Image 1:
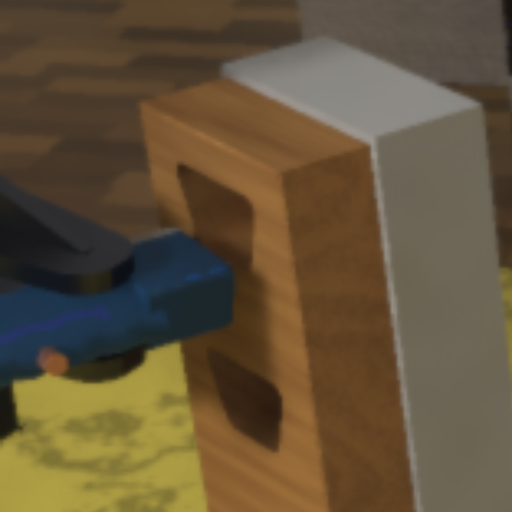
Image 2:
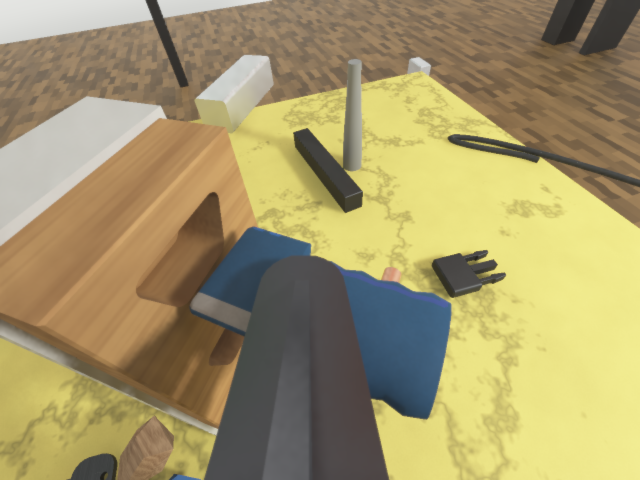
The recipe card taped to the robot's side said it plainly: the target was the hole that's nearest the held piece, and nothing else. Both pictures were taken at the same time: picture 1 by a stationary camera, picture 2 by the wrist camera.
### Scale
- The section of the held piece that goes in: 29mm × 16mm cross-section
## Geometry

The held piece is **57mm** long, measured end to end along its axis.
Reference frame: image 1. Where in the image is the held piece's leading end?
(208, 278)
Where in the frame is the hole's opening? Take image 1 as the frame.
(219, 220)
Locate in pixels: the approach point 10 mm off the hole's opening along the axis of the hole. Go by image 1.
(176, 233)
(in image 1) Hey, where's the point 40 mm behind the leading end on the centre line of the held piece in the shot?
(26, 332)
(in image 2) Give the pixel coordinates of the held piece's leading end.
(229, 277)
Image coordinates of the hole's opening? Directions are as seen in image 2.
(193, 255)
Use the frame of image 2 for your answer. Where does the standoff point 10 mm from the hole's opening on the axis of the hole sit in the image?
(228, 264)
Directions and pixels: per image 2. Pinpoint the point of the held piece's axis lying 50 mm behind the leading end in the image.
(409, 344)
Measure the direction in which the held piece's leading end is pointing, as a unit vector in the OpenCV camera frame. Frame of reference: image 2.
[-0.92, -0.27, 0.29]
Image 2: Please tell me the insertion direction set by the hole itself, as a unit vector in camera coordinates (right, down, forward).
[-0.94, -0.21, 0.25]
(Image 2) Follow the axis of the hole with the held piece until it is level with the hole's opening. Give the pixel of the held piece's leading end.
(212, 273)
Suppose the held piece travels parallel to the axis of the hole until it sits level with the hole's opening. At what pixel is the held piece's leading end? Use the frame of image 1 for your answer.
(232, 271)
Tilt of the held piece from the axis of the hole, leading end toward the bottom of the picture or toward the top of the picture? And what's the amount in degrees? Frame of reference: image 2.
Up, 4°
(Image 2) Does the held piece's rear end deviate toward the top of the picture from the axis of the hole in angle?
No
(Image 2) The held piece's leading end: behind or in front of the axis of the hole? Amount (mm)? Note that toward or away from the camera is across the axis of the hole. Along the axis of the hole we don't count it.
Behind, 10.9 mm
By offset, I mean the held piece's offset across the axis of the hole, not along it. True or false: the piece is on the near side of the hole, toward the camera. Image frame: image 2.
False
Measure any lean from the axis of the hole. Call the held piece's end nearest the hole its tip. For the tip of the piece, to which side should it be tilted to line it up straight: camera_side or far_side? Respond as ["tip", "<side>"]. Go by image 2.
["tip", "camera_side"]
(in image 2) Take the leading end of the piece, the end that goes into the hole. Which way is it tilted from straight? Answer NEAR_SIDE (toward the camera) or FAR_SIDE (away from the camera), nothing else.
FAR_SIDE
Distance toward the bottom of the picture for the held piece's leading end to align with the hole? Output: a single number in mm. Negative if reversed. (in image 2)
-3.1
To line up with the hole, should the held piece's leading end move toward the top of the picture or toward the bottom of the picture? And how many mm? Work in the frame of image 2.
Up, 3.1 mm
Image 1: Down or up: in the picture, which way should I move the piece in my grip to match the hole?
up
